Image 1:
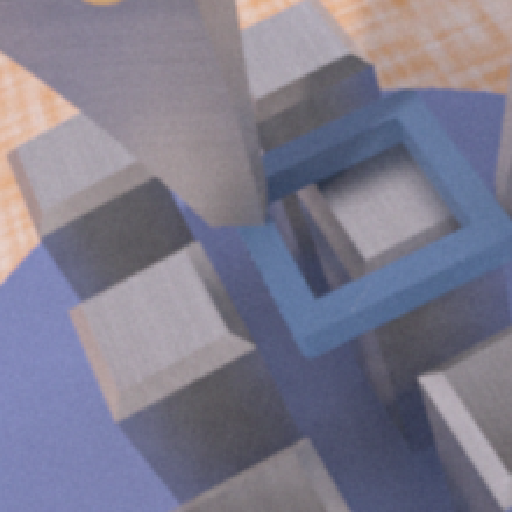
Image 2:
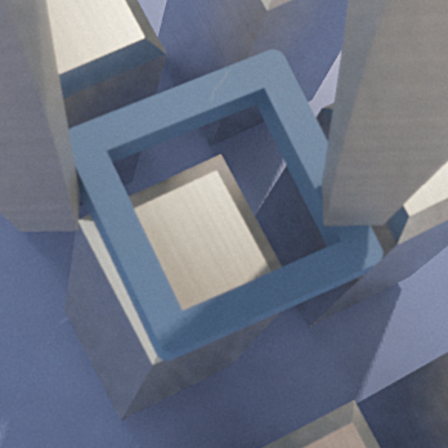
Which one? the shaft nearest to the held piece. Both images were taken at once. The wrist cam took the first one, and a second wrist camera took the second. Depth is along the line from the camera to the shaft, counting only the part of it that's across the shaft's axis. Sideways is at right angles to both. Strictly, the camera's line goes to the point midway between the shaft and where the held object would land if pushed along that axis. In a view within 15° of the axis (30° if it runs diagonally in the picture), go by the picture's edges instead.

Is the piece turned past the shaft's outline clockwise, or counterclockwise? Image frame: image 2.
clockwise
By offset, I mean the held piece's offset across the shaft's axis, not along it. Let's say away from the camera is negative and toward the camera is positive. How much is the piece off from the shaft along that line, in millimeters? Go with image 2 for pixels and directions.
-5.6 mm
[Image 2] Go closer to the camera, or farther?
Closer.
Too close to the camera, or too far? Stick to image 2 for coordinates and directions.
Too far.
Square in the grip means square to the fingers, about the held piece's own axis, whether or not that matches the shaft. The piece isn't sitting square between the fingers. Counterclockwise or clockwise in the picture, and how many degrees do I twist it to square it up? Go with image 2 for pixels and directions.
Clockwise, 25°
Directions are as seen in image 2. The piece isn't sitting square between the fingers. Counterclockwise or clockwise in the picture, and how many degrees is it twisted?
Counterclockwise, 25°
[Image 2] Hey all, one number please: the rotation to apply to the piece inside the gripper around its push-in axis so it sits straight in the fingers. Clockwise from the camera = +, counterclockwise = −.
25°
